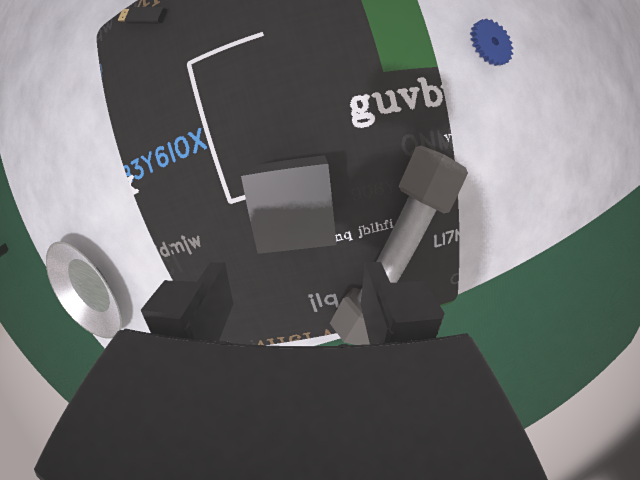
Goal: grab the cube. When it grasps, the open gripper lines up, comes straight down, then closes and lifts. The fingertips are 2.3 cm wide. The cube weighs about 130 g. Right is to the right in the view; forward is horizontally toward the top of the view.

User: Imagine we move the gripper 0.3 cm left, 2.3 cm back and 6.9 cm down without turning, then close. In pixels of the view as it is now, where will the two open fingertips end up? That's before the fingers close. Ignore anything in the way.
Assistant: [257, 257] and [340, 257]

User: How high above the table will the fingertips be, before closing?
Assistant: 3.4 cm

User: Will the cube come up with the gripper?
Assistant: No
